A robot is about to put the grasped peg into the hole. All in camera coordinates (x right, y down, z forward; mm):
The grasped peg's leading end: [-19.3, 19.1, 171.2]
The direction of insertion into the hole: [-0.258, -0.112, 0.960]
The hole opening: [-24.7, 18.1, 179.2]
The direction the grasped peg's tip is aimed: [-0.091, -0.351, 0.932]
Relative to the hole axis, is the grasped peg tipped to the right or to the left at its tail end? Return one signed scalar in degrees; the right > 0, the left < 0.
-9

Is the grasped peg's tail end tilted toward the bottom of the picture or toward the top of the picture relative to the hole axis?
Down

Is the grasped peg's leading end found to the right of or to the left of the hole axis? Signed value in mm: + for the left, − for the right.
-3
